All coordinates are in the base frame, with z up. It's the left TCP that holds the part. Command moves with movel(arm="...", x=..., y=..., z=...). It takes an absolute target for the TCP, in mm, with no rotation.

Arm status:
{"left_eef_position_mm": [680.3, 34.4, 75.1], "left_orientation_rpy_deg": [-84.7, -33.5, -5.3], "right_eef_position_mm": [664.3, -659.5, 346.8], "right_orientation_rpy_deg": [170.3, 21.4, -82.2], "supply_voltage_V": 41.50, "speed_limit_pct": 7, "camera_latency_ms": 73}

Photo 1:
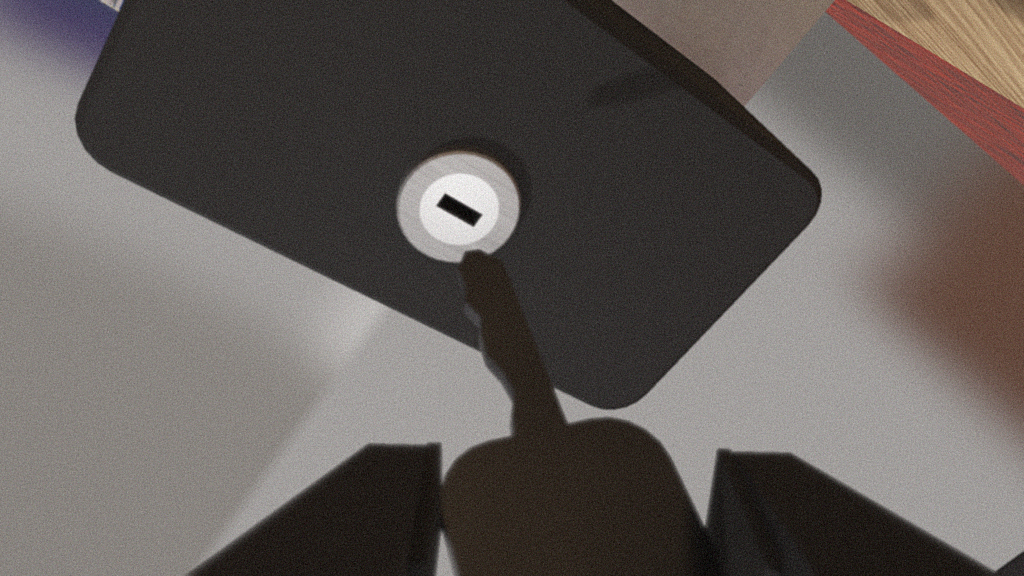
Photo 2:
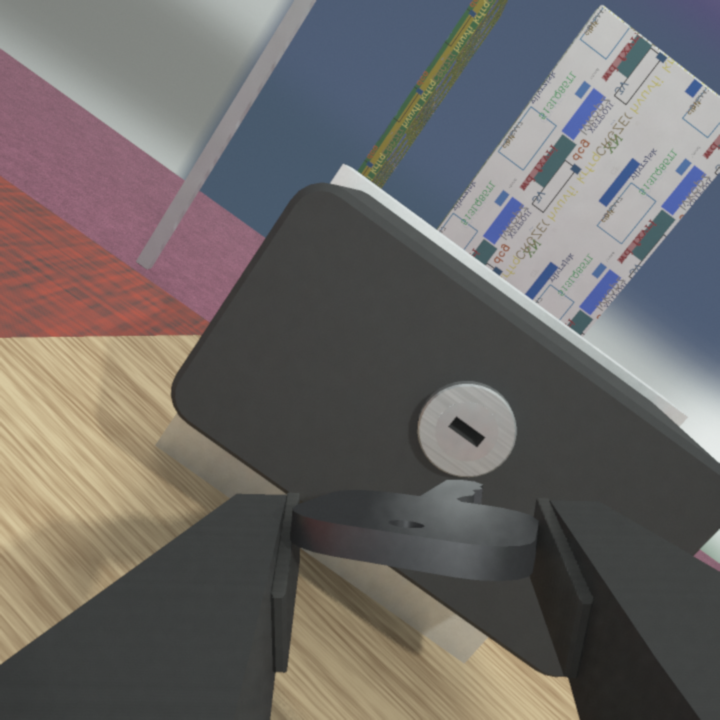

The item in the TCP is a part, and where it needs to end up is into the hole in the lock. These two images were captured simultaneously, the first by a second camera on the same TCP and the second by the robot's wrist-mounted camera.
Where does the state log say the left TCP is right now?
[680.3, 34.4, 75.1]
